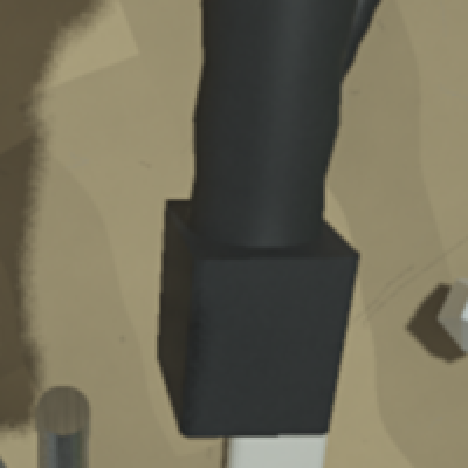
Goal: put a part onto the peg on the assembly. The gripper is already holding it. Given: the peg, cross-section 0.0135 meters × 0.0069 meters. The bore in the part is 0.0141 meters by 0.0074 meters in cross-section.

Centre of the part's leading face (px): (235, 391)
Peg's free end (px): (63, 408)
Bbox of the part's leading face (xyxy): [154, 351, 331, 440]
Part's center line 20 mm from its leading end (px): (252, 237)
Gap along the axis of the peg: 2 mm
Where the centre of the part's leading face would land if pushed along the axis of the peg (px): (233, 403)
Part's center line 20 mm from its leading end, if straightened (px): (253, 237)

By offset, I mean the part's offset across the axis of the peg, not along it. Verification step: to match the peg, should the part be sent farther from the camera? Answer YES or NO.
NO

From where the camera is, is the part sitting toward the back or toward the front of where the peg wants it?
back

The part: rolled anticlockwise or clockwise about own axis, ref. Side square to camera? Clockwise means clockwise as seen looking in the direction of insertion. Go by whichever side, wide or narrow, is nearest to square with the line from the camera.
Anticlockwise

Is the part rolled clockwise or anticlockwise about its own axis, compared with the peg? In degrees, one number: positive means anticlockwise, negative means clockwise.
+2
